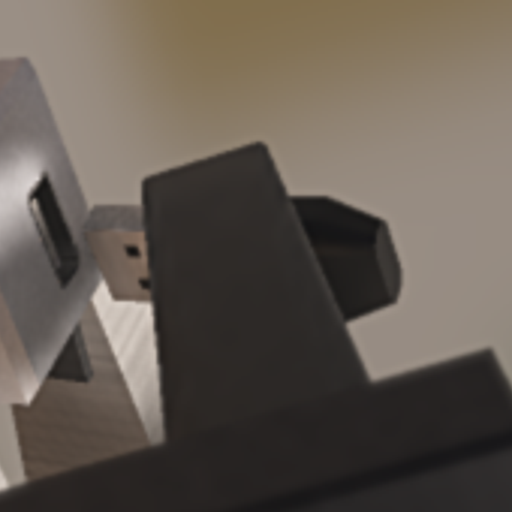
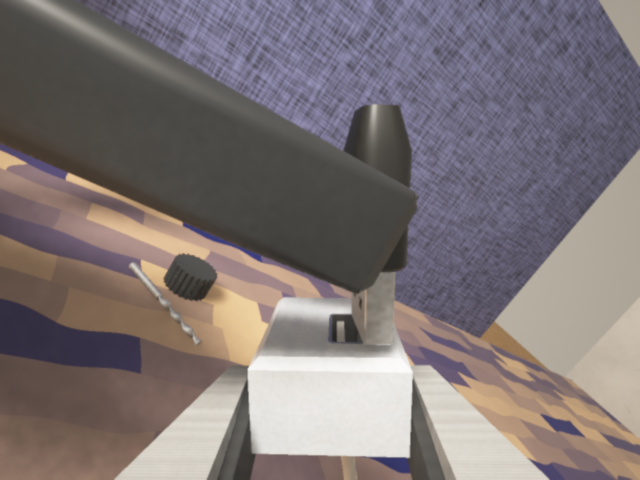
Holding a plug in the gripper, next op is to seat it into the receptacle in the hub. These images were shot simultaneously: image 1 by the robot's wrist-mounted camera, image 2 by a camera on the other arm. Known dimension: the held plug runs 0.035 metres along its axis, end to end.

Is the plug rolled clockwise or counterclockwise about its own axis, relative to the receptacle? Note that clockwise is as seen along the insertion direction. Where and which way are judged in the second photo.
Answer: counterclockwise
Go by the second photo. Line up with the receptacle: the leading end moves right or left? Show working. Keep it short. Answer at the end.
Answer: Leading end at (370, 328), receptacle at (345, 327)
Gap along the axis ≈ 2.6 mm
Pushed straight in, it lands at (369, 342)
Its miss has a component of 24.5 px right
Scale that way ≈ 5.67 px/mm
Offset = 24.5 / 5.67 = 4.3 mm
So: left
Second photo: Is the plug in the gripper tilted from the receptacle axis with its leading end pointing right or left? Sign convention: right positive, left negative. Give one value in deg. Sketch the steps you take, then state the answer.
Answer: Leading end at (370, 328)
30 mm back along its center line: (374, 143)
If it were straight, that would be at (373, 144)
The difference has a component of 1.3 px right
At about 6.65 px/mm, that's 1.3 / 6.65 = 0.2 mm
Its back end leans asin(0.2 / 30) = 0° that way
So: 0
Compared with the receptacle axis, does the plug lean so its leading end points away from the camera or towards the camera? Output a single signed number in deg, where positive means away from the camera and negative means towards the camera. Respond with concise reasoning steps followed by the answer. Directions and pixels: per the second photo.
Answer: If it were straight, the plug would be seen about 67° from end-on
It's seen about 64° from end-on
Its back end leans 67 - 64 = 3° towards the camera, so its leading end points away from the camera
So: 3
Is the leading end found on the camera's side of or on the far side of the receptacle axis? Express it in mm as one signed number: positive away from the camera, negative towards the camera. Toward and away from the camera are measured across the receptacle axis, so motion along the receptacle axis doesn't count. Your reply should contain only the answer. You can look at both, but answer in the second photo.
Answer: -6.2
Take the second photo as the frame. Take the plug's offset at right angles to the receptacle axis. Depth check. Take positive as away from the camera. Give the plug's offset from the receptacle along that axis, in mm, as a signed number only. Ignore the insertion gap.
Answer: -6.2
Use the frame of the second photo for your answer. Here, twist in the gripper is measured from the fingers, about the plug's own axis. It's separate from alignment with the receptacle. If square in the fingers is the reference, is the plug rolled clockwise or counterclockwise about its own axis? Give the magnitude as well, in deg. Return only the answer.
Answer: 7 degrees counterclockwise
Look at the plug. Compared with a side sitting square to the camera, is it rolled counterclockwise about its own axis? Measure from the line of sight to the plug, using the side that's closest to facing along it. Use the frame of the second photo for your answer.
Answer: yes
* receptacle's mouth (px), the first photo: (54, 229)
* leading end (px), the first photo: (102, 253)
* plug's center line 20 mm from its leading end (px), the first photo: (259, 257)
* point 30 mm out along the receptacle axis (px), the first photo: (294, 226)
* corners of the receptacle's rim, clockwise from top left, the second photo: (332, 314), (357, 314), (361, 342), (331, 342)
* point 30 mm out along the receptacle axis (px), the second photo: (346, 162)
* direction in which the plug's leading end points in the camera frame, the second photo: [0.01, 0.98, 0.22]
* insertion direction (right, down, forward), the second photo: [0.01, 0.98, 0.18]
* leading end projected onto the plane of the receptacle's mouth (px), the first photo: (84, 253)
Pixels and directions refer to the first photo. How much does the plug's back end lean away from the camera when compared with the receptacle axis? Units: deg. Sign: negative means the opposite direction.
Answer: 2
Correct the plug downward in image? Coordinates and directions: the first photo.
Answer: No
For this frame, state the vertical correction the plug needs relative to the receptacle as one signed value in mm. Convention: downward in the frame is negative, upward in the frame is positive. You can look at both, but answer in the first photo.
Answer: +2.8 mm
